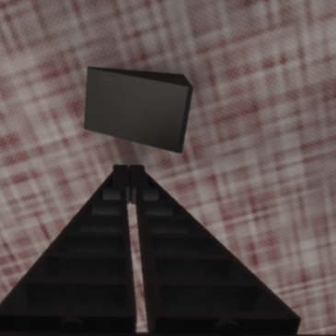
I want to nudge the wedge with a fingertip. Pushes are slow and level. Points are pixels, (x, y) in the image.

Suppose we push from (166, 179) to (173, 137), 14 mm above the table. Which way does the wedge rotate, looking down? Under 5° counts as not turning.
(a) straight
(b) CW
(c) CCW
c
